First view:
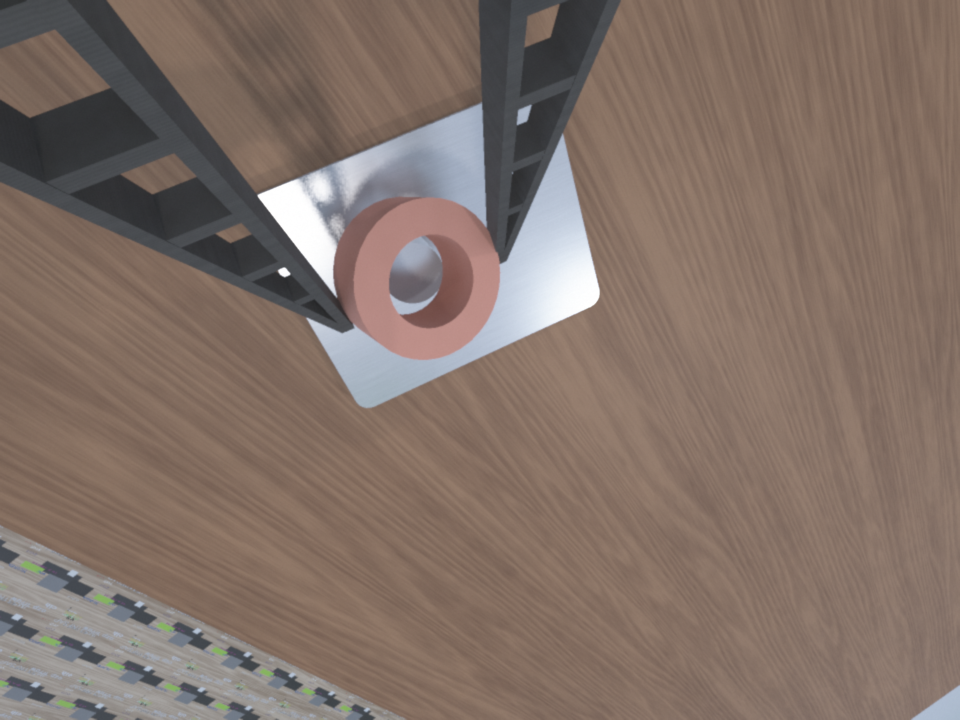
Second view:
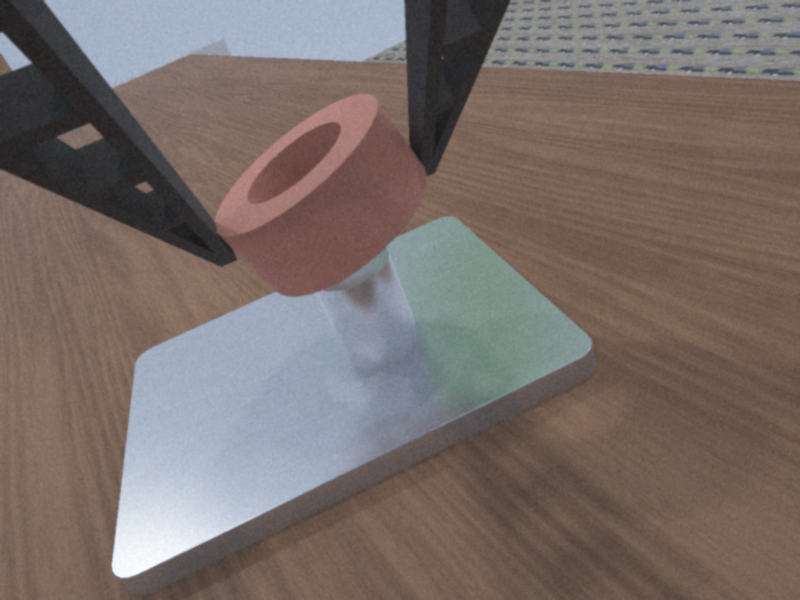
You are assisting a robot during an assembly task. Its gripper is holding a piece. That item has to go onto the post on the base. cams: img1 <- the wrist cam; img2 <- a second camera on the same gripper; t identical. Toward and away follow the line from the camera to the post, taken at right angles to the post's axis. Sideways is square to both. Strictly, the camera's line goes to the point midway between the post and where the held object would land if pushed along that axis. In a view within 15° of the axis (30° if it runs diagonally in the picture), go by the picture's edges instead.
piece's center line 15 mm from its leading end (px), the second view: (305, 176)
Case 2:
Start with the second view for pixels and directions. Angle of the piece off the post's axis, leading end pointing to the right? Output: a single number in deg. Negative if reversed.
+16
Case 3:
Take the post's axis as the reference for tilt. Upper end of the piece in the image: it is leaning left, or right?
left
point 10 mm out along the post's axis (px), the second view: (335, 232)
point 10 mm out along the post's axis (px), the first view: (418, 282)
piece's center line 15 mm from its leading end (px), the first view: (426, 280)
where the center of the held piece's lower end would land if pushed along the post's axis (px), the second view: (364, 270)
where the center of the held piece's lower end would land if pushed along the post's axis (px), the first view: (399, 262)
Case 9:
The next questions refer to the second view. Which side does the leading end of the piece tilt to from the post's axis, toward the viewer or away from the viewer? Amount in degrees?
away, 1°
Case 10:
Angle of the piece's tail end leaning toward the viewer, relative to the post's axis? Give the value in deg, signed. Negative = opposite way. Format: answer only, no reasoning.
+1
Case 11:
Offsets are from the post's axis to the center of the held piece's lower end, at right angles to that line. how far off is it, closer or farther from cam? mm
closer, 5.2 mm
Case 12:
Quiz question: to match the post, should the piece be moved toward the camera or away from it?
Away from it
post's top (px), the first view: (413, 274)
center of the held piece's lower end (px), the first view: (405, 273)
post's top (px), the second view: (349, 266)
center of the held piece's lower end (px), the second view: (346, 224)
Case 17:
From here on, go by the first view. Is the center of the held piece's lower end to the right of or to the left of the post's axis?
left
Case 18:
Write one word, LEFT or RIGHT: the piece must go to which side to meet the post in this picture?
RIGHT
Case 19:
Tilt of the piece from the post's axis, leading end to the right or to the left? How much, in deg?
left, 16°
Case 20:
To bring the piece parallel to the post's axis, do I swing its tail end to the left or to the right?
left
